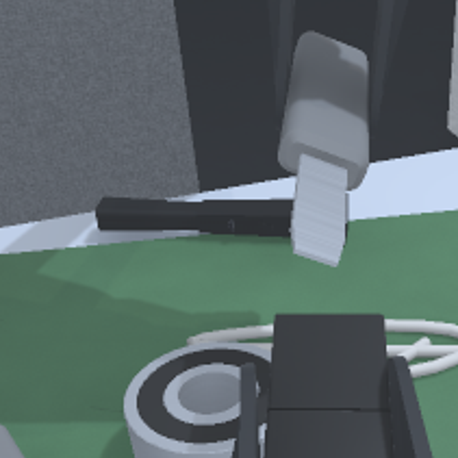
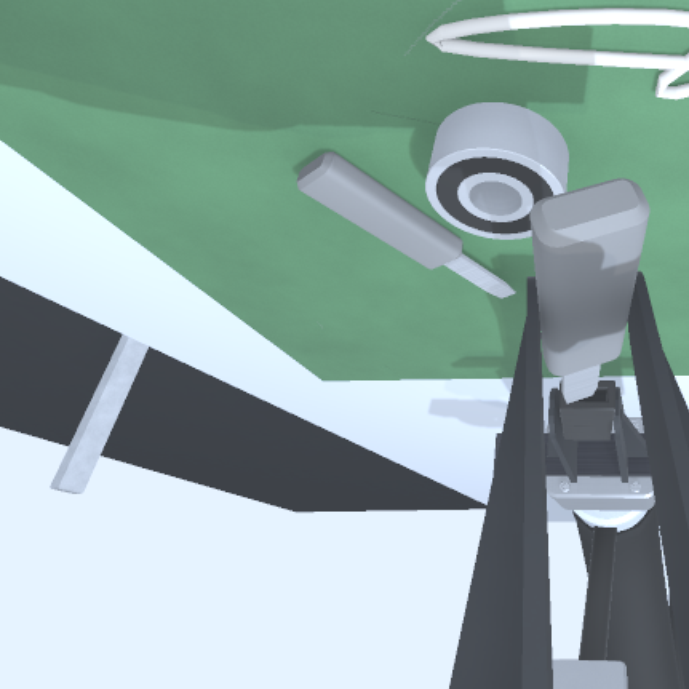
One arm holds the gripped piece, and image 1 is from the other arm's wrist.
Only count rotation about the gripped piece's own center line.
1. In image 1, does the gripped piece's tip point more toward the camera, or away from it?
Toward
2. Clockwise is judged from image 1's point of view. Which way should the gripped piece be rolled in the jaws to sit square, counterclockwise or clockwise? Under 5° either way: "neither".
Counterclockwise
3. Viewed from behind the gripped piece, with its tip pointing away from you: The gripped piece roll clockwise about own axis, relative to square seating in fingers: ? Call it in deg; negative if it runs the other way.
-16
